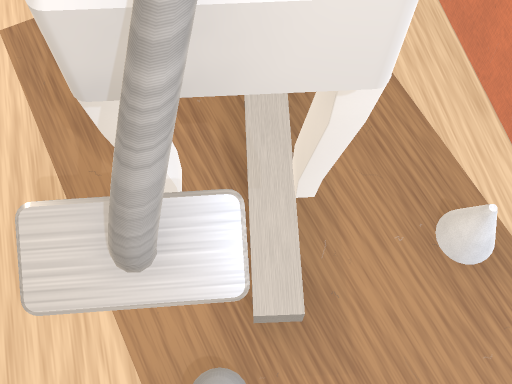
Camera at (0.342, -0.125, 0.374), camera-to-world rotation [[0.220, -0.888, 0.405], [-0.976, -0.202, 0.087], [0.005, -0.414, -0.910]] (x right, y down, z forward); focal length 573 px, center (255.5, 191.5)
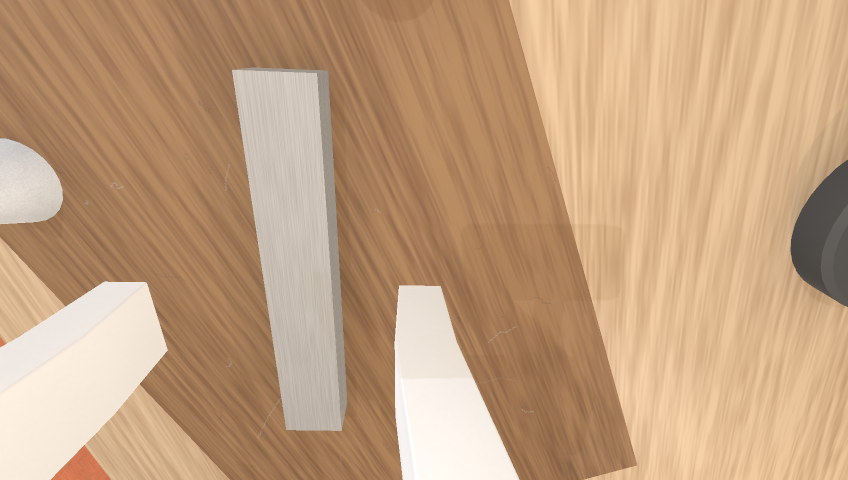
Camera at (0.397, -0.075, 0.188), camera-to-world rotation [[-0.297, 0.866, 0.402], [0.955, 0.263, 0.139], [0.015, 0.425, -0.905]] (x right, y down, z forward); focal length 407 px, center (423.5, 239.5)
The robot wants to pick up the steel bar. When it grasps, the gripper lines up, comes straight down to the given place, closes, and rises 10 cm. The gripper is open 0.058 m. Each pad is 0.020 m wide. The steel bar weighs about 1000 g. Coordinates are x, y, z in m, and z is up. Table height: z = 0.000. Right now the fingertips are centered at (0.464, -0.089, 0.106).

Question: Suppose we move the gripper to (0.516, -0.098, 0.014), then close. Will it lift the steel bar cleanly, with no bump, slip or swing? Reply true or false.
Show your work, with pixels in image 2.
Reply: Open fingertips: (244, 285) and (361, 286)
Their height above the table: 0.014 m
Way in: clear.
The fingers overlap it by 0.008 m from their tips.
Width at the pads: 0.031 m
Once gripped, the pads press on it head-on.
Weight: about 1000 g
Center of mass: (304, 277), 0.003 m horizontally from the middle of where it's gripped
The pads can hold that.
Answer: true

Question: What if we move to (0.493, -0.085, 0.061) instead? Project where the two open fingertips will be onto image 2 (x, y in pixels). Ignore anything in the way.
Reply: (237, 308) and (393, 310)

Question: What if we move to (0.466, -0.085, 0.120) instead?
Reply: (142, 368) and (412, 370)

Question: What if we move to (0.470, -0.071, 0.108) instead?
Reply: (230, 358) and (461, 360)

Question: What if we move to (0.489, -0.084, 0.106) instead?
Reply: (176, 396) and (393, 398)

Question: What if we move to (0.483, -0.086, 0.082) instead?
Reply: (210, 323) and (395, 325)

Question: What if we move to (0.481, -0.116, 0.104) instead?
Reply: (52, 340) and (282, 342)

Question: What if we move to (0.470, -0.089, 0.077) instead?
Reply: (211, 276) and (397, 278)
